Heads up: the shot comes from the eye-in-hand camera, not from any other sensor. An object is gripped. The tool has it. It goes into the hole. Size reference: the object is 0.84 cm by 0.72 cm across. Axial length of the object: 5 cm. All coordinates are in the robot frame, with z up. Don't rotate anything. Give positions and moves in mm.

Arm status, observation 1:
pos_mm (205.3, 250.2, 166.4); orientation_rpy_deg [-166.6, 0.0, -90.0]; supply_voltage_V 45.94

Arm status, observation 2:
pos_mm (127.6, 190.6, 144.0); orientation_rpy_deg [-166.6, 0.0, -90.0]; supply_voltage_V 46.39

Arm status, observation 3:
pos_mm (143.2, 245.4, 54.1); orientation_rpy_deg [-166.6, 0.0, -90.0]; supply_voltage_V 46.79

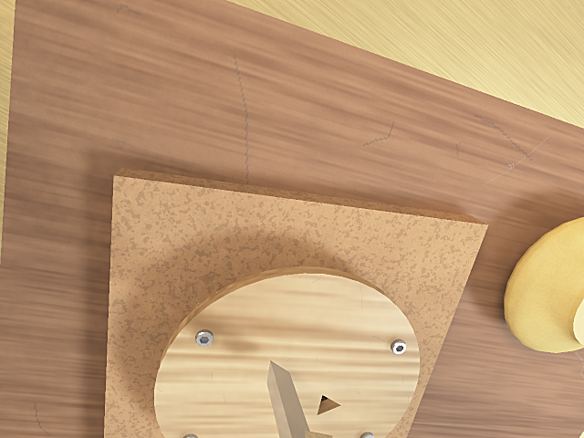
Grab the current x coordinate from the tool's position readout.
143.2
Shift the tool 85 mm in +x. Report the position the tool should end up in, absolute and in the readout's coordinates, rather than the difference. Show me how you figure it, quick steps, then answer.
Now at (143.2, 245.4, 54.1)
Move by (85.0, 0.0, 0.0)
x: 143.2 + 85.0 = 228.2
y: 245.4 + 0.0 = 245.4
z: 54.1 + 0.0 = 54.1
So: (228.2, 245.4, 54.1)
